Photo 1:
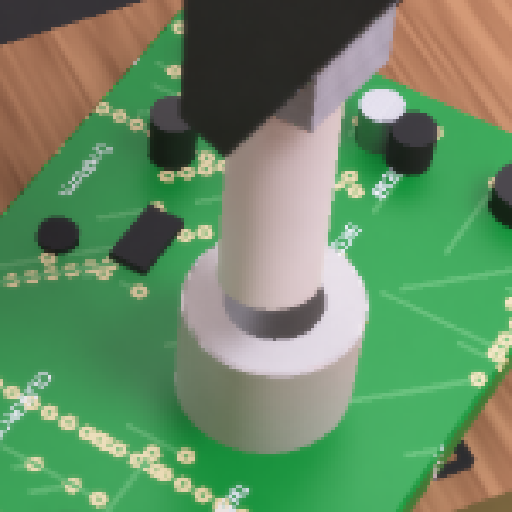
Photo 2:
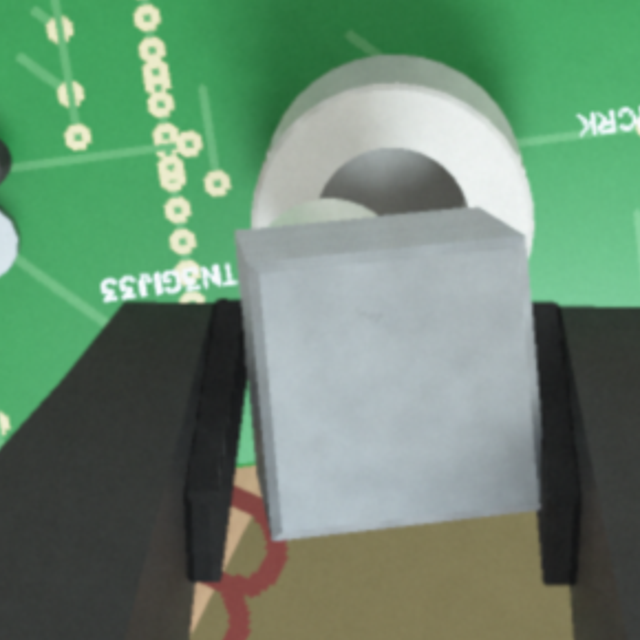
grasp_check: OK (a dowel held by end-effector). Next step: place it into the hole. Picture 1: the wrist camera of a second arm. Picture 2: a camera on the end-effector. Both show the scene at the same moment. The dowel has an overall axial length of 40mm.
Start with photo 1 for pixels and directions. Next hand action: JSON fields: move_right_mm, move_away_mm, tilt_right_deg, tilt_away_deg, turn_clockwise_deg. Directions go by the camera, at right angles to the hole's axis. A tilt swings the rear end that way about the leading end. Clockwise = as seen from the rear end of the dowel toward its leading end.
{"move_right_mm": 0.8, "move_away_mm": 4.4, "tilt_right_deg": 2, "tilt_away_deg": -10, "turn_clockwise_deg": 0}
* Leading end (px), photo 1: x=269, y=274
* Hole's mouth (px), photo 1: x=274, y=299
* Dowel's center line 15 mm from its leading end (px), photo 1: x=280, y=156
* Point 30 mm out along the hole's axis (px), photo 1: x=302, y=100
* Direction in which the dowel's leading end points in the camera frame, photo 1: [0.05, 0.65, 0.76]
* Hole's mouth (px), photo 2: x=392, y=224
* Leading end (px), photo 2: x=328, y=279
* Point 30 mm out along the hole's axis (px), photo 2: x=388, y=341
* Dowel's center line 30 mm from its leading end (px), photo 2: x=378, y=355
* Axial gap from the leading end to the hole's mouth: 0.009 m
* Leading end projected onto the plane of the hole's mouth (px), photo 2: x=333, y=246
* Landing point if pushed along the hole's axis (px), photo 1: x=261, y=331

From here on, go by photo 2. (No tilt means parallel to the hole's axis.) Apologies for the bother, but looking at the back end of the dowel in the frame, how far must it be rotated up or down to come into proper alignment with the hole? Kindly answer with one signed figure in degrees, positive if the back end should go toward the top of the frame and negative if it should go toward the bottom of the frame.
-7°
